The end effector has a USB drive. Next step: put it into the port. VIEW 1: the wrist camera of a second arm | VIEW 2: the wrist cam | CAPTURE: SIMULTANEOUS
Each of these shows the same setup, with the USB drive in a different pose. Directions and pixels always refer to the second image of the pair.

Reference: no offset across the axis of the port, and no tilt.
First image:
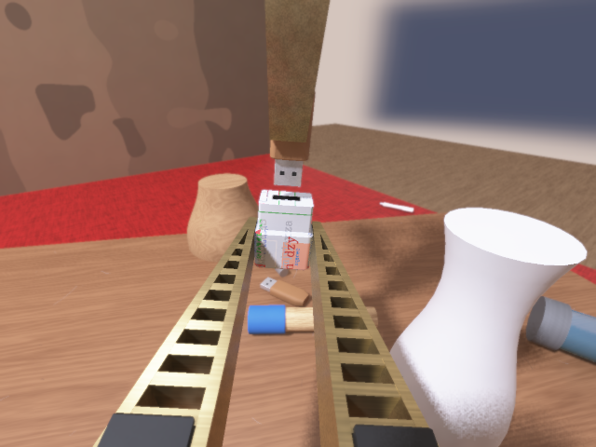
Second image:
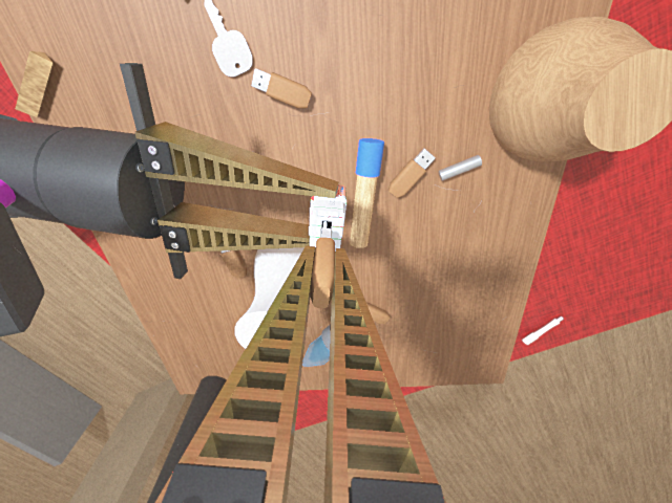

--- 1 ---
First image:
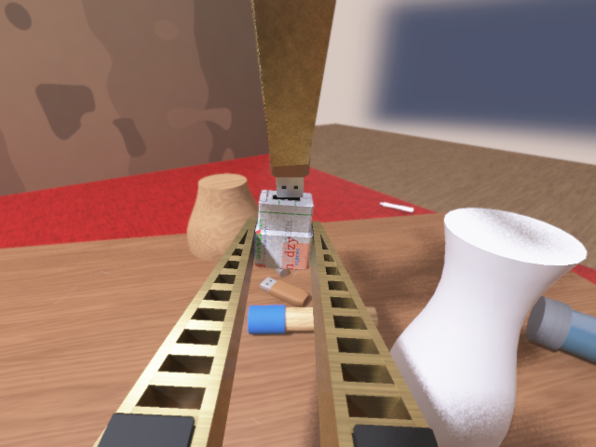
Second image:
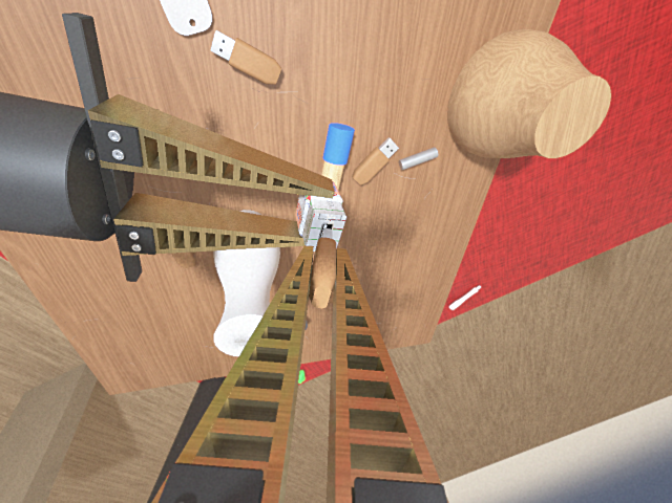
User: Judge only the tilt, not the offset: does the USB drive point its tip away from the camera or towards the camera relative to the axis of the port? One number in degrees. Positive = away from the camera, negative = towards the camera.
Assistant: 10
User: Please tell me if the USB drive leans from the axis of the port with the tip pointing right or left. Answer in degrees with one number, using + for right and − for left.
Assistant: 11
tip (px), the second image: (325,238)

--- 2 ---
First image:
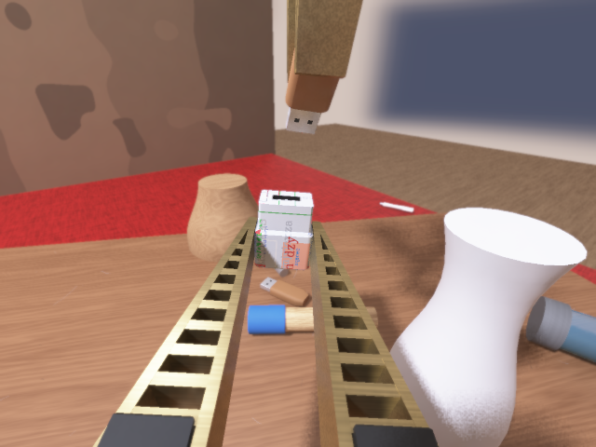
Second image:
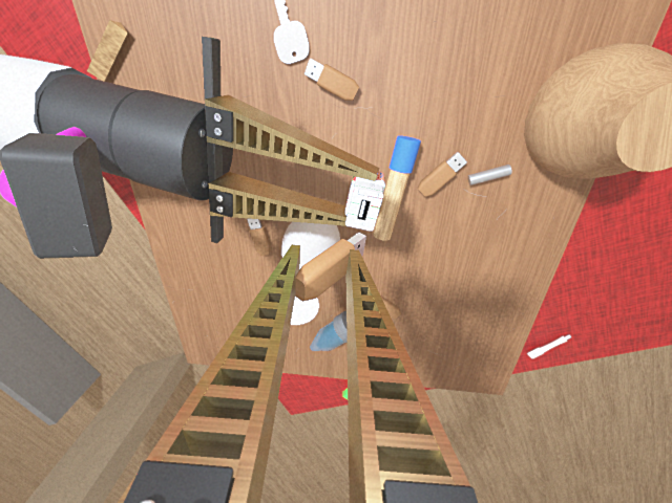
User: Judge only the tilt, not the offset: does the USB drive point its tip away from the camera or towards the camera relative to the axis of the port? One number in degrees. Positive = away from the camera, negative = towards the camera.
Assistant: -2
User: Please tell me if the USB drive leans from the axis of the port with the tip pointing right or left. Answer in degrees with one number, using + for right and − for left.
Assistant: 32
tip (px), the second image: (361,243)

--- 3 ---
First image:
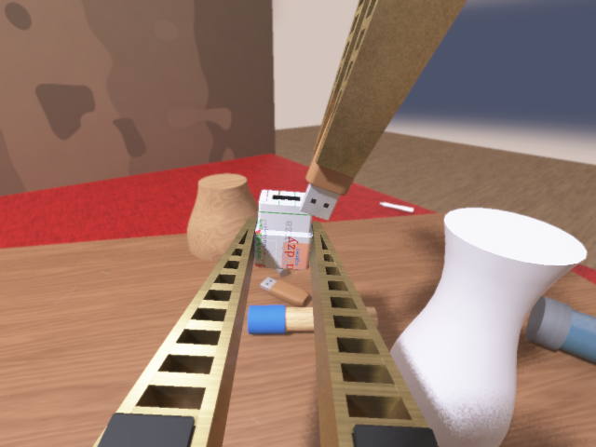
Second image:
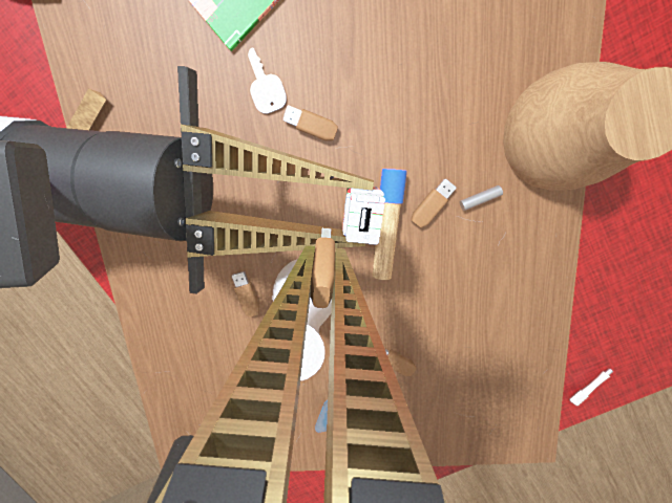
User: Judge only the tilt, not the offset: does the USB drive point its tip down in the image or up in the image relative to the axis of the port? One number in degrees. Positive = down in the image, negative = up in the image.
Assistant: -16
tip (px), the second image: (325,238)
